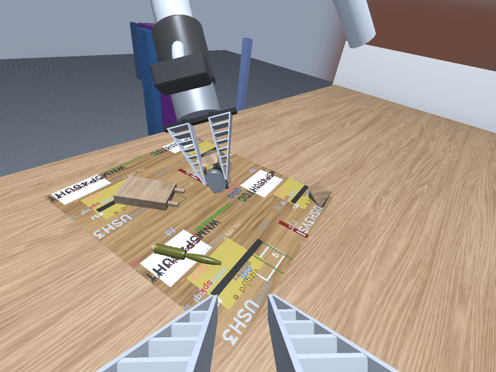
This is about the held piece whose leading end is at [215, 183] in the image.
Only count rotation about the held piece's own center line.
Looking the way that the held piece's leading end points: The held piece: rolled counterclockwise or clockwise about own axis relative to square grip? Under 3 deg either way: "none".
Clockwise

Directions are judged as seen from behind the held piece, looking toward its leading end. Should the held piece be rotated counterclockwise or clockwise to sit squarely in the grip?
Counterclockwise

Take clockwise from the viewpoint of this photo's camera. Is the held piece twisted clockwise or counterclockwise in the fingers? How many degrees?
Counterclockwise, 7 deg
